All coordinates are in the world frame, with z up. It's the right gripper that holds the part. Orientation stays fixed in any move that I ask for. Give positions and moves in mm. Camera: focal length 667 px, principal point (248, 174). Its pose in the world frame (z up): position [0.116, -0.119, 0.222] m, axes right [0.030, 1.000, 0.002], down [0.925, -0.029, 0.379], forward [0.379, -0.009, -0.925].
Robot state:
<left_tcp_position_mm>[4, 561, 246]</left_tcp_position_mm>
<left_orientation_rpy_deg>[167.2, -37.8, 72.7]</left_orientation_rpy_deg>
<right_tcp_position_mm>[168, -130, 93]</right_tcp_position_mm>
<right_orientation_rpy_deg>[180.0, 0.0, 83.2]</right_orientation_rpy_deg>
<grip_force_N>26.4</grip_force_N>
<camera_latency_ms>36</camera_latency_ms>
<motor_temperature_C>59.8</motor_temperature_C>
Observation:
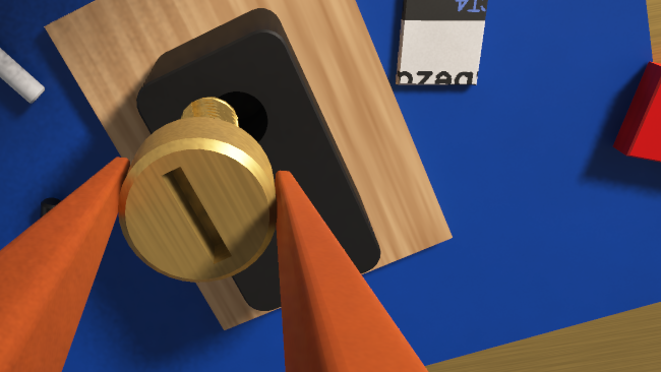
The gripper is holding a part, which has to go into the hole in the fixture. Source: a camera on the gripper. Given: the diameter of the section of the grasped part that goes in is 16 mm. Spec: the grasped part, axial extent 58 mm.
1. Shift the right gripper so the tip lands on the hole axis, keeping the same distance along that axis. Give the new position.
[170, -123, 93]
